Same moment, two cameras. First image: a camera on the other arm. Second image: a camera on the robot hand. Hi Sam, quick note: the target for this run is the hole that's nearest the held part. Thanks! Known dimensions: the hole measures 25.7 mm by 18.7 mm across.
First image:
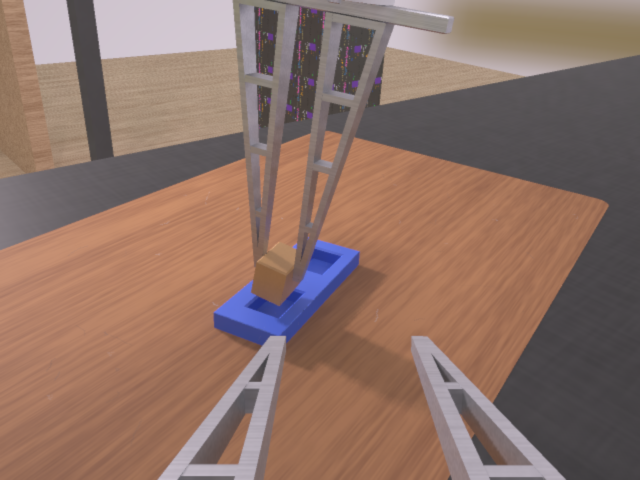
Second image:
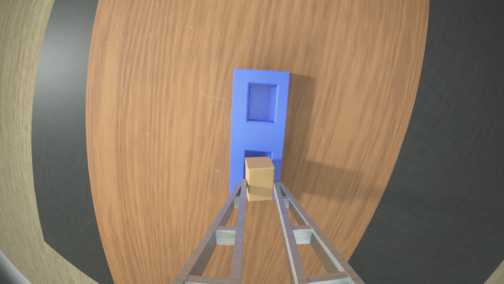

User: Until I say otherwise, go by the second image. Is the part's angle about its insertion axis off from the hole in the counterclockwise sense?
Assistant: Yes.

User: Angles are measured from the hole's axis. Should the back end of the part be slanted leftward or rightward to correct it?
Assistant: It should be slanted leftward.

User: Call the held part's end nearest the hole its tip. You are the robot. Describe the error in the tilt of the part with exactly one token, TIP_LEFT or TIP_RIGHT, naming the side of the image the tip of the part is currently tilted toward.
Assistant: TIP_LEFT

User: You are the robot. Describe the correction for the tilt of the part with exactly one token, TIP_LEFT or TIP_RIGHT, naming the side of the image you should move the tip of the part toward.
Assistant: TIP_RIGHT
